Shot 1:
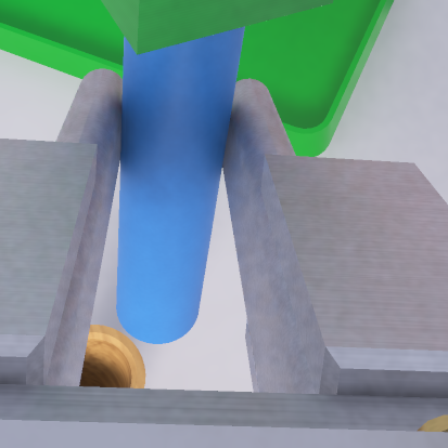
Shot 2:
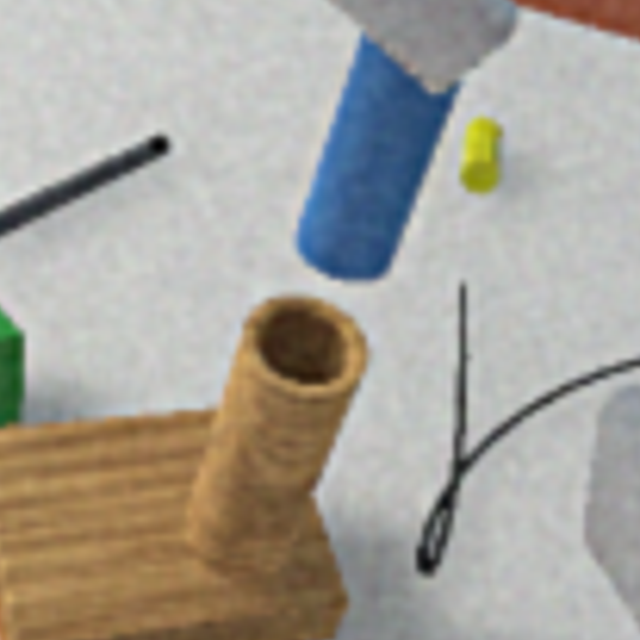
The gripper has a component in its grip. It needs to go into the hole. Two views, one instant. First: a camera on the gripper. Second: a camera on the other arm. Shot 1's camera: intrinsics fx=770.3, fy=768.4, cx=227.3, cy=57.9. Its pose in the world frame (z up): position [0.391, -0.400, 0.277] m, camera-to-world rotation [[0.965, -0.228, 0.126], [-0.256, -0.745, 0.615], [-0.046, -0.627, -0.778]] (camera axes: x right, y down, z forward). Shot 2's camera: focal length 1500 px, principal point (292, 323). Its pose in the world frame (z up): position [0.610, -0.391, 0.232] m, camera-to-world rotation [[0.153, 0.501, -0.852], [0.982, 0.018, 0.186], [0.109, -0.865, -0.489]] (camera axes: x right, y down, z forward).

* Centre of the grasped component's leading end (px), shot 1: (157, 305)
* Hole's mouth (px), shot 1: (94, 373)
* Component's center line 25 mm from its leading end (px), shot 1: (164, 235)
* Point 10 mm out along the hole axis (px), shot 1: (101, 354)
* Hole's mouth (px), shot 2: (306, 343)
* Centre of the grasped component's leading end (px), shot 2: (343, 250)
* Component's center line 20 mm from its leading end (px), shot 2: (376, 156)
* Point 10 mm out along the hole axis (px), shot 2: (318, 310)
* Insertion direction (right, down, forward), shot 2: [-0.22, 0.63, 0.74]
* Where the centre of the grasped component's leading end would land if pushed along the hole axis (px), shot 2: (298, 374)
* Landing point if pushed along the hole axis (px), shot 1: (126, 377)
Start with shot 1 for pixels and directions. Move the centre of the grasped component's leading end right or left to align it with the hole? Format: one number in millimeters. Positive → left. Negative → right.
7.6
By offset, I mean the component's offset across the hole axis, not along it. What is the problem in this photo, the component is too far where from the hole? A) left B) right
B
